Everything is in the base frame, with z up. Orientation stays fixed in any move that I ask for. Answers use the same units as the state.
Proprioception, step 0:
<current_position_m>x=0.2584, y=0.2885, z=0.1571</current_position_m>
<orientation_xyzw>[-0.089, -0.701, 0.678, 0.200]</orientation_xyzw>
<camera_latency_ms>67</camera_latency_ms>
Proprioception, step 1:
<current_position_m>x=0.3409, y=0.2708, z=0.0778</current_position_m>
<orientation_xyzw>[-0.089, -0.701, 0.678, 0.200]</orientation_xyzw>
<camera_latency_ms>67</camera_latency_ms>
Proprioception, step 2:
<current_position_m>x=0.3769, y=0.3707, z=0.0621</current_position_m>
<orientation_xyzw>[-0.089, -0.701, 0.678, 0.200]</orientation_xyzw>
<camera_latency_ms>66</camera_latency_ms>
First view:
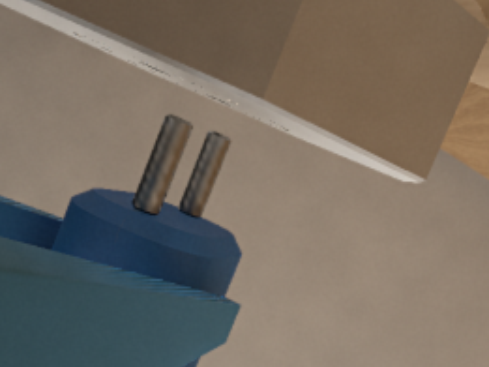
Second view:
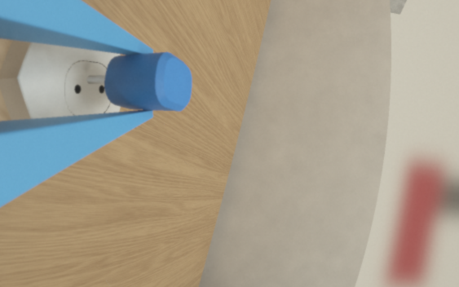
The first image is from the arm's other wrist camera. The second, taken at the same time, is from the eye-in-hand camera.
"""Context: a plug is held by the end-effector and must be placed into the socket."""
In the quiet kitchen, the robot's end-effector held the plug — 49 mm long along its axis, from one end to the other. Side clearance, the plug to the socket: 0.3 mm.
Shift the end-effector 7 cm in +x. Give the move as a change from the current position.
x=0.0700, y=0.0000, z=0.0000
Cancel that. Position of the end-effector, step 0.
x=0.2584, y=0.2885, z=0.1571
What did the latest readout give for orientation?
[-0.089, -0.701, 0.678, 0.200]
